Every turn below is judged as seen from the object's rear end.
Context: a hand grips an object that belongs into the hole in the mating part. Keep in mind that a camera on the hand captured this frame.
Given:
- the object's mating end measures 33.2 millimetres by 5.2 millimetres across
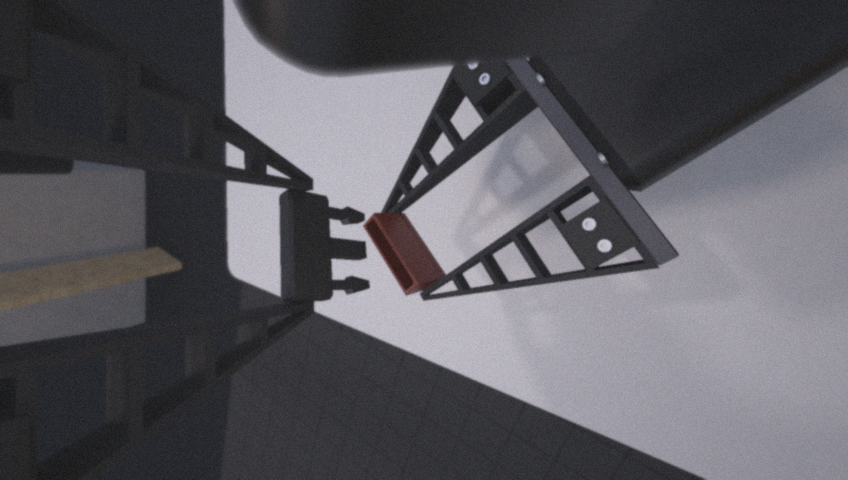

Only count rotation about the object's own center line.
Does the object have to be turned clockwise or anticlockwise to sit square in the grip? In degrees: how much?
clockwise, 12 degrees
